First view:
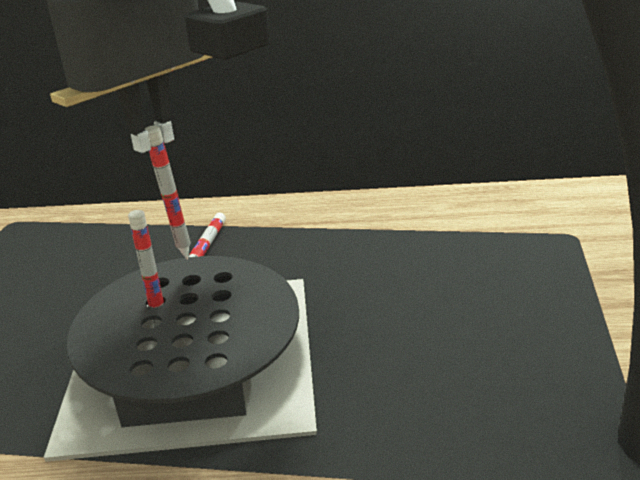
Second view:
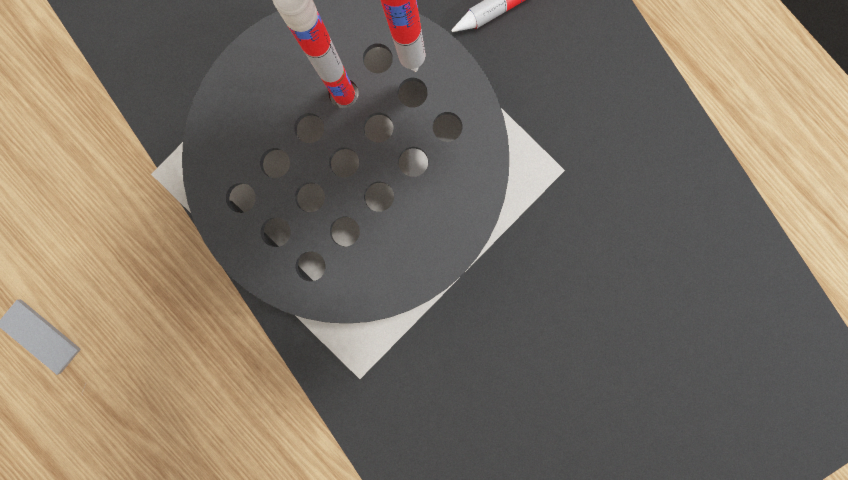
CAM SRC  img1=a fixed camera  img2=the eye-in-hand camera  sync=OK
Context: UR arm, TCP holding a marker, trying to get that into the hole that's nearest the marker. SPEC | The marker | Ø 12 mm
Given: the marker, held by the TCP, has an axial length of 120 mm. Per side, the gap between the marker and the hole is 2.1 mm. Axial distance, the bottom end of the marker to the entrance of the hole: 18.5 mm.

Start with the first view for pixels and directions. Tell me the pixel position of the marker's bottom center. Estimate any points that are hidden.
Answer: x=187, y=259
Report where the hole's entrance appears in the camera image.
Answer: x=191, y=280
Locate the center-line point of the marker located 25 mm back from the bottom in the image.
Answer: x=180, y=234
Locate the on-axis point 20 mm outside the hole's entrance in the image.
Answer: x=187, y=260
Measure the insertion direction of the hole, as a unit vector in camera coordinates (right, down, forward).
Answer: [0.05, 0.85, 0.52]
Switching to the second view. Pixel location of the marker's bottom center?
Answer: x=415, y=70
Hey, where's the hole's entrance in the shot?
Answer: x=412, y=92
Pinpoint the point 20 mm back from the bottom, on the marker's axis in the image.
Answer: x=410, y=50
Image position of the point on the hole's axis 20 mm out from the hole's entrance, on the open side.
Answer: x=411, y=76
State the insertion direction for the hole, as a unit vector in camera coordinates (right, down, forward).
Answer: [0.00, 0.00, 1.00]
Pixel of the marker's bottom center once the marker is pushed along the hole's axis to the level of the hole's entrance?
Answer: x=416, y=86
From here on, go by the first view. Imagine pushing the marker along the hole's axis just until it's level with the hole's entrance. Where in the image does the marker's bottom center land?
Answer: x=190, y=277
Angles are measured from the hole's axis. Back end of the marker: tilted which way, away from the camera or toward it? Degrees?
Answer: Toward the camera, 3°
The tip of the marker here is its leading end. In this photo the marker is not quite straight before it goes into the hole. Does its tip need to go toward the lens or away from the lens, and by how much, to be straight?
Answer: Toward the lens, 3°
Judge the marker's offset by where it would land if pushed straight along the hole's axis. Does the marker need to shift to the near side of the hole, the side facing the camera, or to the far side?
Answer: near
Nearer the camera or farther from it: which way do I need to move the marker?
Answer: Nearer the camera.
